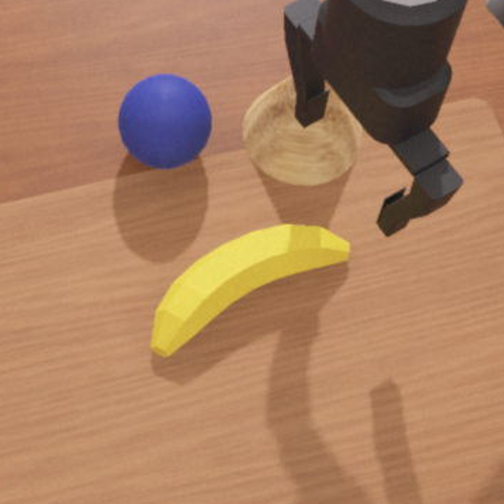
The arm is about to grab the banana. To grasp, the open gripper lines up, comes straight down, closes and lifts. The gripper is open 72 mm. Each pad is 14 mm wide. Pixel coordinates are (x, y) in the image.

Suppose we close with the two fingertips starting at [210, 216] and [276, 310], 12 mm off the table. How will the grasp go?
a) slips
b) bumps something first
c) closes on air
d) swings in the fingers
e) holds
e
